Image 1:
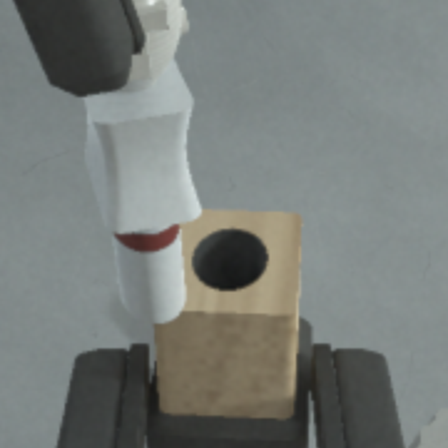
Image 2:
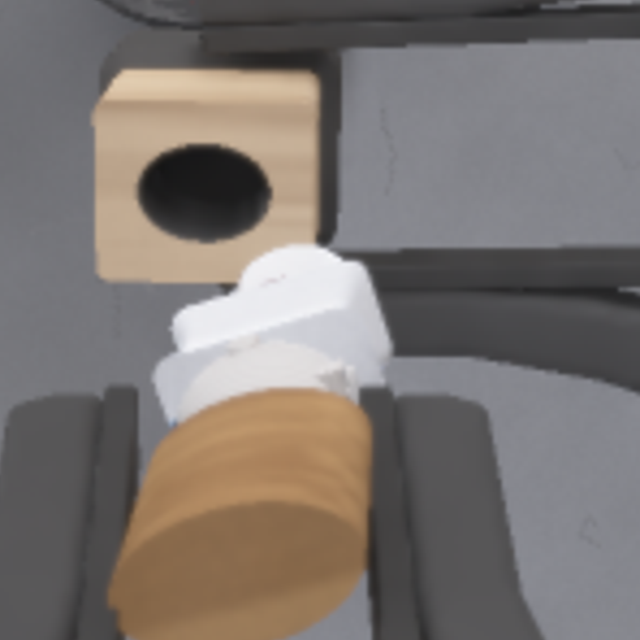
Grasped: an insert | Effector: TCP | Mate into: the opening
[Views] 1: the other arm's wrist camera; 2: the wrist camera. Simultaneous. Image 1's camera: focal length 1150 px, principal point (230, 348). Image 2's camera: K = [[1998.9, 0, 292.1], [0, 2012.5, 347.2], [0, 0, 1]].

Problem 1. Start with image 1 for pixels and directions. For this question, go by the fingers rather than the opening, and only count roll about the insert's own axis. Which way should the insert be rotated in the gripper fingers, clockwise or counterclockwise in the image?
Clockwise

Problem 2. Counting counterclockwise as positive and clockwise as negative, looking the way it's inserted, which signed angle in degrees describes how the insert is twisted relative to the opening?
19°

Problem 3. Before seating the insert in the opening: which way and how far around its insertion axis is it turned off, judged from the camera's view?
counterclockwise 19°

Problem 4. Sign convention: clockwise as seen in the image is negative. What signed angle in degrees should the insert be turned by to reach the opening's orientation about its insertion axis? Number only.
-19

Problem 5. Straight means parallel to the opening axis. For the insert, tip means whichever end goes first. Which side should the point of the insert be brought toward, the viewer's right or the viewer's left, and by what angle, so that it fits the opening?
The viewer's left, 2°

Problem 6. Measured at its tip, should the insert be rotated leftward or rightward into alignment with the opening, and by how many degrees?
Leftward, 2°

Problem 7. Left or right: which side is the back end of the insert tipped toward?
Left

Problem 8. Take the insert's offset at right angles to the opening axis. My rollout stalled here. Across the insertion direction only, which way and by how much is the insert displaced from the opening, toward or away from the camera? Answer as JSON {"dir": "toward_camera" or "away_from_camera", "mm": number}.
{"dir": "toward_camera", "mm": 5.2}

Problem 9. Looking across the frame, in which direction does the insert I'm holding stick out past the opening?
To the left.

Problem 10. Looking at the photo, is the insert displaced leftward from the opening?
Yes

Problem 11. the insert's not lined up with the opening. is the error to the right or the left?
to the left
